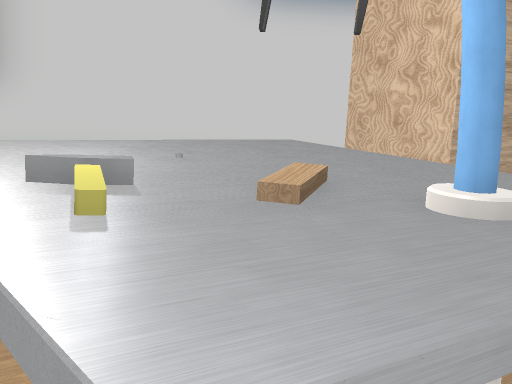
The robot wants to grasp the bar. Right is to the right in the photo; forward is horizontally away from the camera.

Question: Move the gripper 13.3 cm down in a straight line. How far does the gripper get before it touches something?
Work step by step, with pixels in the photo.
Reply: Path of the gripper's tip: [308, 32] to [300, 149]
Height above the table: 17.1 cm to 3.8 cm
Nothing is in the way.
Answer: All the way
